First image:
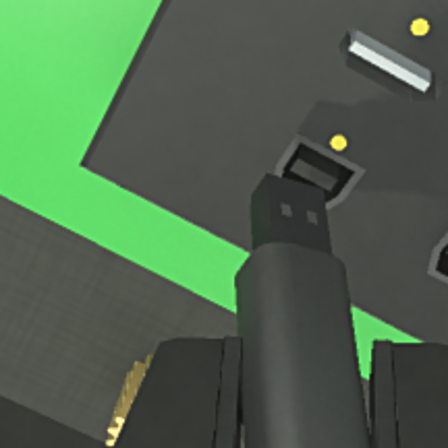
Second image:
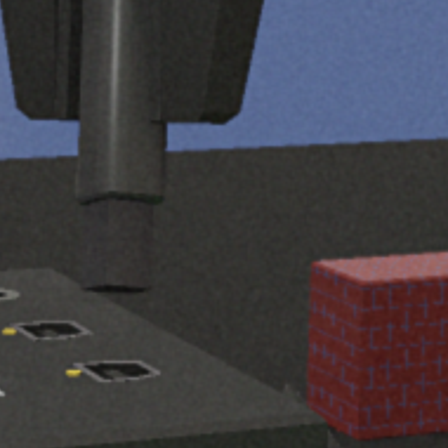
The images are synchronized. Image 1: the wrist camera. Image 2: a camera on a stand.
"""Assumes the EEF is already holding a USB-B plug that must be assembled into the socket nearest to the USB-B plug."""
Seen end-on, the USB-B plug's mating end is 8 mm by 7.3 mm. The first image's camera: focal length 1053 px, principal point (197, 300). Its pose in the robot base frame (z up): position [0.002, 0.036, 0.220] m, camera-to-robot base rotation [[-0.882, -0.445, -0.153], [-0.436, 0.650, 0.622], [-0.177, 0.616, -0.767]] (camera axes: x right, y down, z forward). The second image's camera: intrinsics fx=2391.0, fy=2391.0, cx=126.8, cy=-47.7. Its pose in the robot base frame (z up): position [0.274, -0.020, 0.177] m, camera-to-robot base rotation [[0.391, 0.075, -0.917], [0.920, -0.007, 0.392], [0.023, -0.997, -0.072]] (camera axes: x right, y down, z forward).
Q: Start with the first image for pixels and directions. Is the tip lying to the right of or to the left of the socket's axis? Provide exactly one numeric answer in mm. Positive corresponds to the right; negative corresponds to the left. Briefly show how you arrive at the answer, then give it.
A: Tip at (281, 198), socket at (313, 178)
Gap along the axis ≈ 12.4 mm
Pushed straight in, it lands at (292, 149)
Its miss has a component of 26.2 px to the left
Scale that way ≈ 7.31 px/mm
Offset = 26.2 / 7.31 = 3.6 mm
Answer: -3.6
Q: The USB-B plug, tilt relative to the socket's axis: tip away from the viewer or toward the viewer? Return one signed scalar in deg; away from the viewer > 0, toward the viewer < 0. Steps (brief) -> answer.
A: Tip at (281, 198)
30 mm back along its center line: (302, 398)
If it were straight, that would be at (248, 351)
The difference has a component of 44.8 px away from the viewer
At about 6.79 px/mm, that's 44.8 / 6.79 = 6.6 mm
Its rear end leans asin(6.6 / 30) = 13° that way, so its tip points toward the viewer
Answer: -13
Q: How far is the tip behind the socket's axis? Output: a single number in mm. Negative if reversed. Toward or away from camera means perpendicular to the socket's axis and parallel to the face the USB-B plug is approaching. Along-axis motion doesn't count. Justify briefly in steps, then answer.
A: The first image: tip at (281, 198), socket at (313, 178)
The second image: tip at (117, 290), socket at (119, 370)
Let g be the gap along the axis, d the offset away from the first image's camera, and s the offset to the right in the first image
s ≈ -3.6 mm
In the first image it looks 3.2 mm out along the axis: 0.53 g + 0.85 d + 0.02 s = 3.2
In the second image it looks 10.7 mm out along the axis: 0.97 g + 0.17 d + 0.18 s = 10.7
Solving: g = 12.4 mm, d = -3.9 mm
Answer: -3.9
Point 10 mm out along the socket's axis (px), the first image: (306, 218)
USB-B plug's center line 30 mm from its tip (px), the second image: (124, 74)
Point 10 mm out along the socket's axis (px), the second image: (120, 299)
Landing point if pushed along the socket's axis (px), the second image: (115, 380)
